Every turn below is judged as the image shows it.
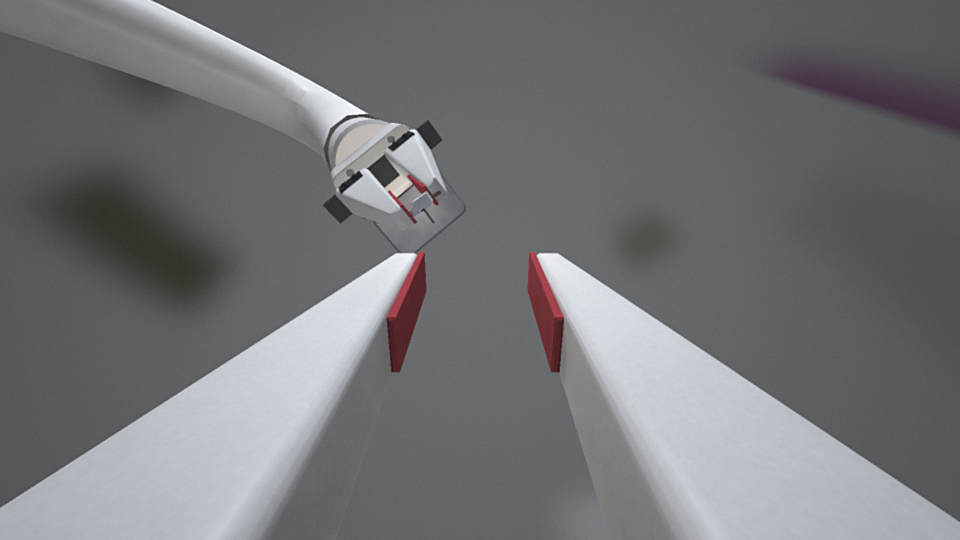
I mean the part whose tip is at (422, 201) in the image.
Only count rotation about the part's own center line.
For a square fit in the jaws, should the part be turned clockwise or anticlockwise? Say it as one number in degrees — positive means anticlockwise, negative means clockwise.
4
